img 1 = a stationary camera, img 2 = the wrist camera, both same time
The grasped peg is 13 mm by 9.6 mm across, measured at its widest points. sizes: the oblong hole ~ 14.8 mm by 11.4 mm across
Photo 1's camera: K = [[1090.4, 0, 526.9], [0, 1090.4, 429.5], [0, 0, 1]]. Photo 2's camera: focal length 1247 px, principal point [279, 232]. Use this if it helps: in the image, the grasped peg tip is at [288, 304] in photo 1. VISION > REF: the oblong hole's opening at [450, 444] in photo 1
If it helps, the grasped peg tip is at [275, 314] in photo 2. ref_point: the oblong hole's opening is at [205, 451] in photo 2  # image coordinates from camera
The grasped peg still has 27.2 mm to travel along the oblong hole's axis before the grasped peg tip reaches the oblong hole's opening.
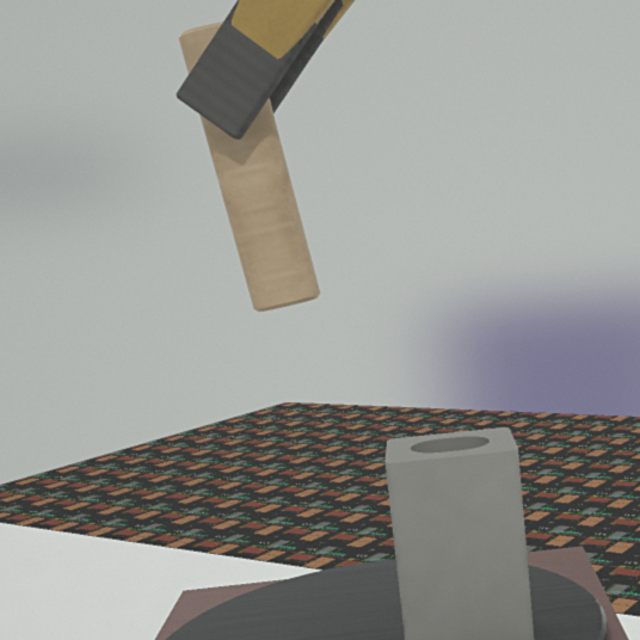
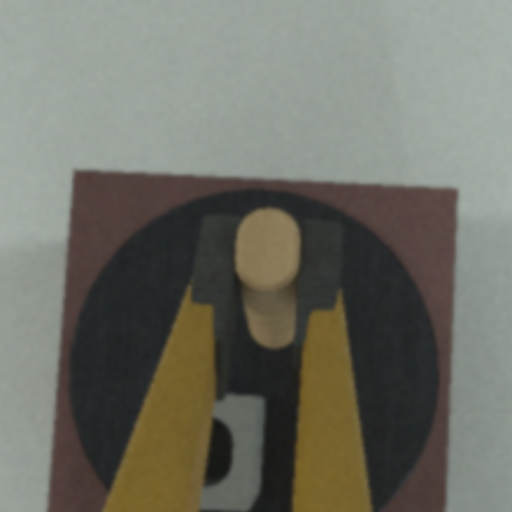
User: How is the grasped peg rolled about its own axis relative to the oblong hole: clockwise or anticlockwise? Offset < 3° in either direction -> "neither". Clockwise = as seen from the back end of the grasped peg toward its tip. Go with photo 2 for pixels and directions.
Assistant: neither

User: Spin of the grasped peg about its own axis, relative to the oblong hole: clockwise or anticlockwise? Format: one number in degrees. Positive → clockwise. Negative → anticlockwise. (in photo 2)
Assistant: 0

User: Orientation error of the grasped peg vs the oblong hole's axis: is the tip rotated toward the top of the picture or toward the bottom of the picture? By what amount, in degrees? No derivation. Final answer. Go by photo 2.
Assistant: Down, 8°

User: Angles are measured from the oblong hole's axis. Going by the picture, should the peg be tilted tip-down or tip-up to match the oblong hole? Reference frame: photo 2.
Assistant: tip-up

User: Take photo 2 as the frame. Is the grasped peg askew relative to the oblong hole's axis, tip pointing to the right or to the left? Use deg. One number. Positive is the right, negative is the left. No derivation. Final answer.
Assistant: -1

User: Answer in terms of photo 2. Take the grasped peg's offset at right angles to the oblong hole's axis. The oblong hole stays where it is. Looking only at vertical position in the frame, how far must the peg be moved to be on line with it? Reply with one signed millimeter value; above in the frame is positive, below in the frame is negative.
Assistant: -27 mm
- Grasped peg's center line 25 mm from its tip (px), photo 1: [252, 173]
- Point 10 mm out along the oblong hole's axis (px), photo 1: [444, 391]
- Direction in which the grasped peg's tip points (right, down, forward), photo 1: [0.22, 0.95, 0.22]
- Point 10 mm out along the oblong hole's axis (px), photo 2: [201, 454]
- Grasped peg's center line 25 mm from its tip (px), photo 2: [272, 286]
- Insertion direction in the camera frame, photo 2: [0.03, 0.13, 0.99]
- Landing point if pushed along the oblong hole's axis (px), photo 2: [279, 322]
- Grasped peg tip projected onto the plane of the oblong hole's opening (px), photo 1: [305, 443]

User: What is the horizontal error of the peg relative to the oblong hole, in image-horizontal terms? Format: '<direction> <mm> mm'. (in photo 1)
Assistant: left 27 mm

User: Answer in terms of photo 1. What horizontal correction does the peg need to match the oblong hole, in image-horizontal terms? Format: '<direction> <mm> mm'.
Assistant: right 27 mm
